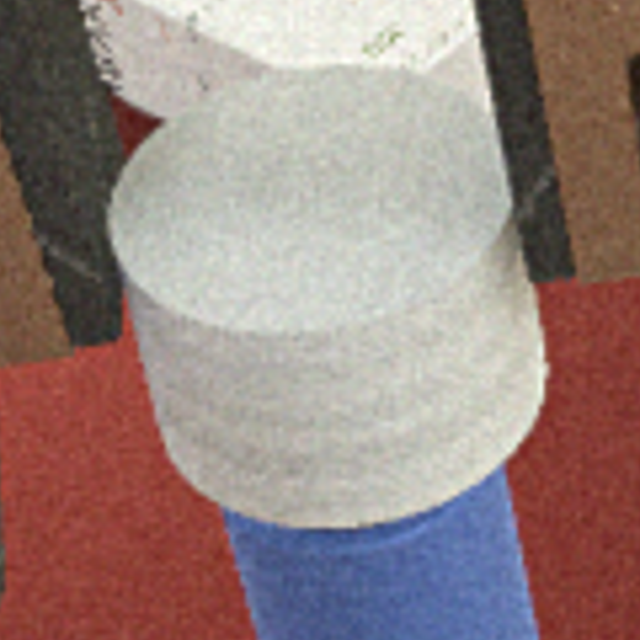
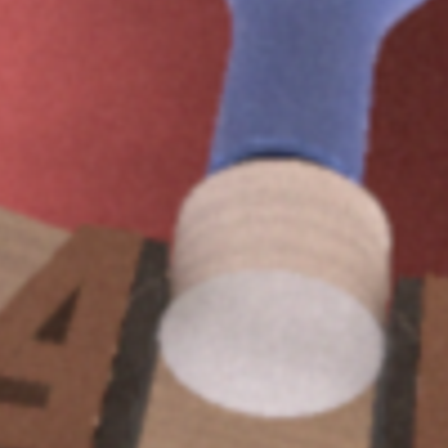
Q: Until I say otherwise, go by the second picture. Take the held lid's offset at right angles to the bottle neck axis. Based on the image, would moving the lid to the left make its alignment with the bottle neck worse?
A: No
